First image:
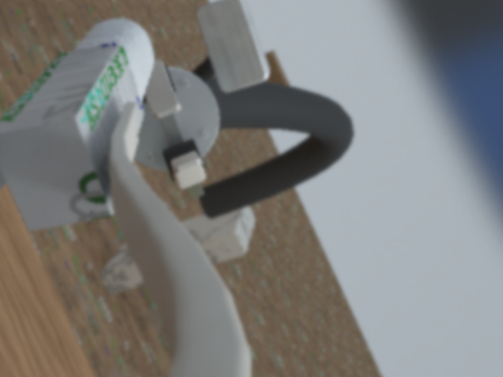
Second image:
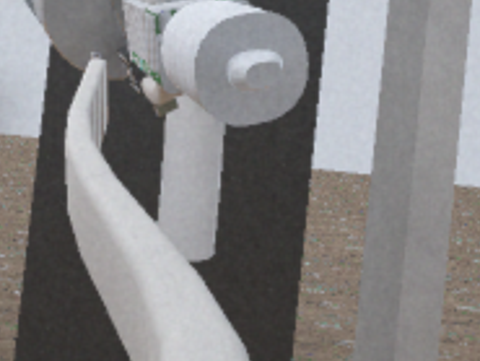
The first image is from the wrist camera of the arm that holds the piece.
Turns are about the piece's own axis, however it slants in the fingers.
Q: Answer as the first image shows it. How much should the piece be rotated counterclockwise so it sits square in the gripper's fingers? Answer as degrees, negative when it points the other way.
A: -15

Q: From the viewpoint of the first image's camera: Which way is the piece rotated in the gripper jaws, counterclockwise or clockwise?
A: counterclockwise
